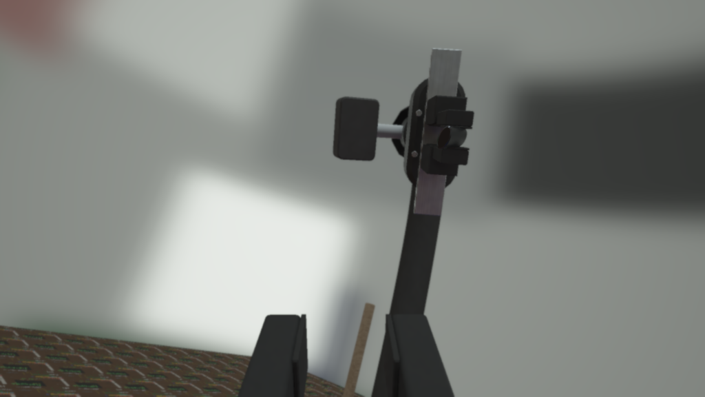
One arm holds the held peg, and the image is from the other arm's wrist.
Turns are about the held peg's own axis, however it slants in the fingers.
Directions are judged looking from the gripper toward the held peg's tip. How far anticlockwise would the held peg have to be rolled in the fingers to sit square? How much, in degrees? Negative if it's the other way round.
-17

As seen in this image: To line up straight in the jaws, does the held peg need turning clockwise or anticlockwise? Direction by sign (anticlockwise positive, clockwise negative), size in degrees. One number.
17
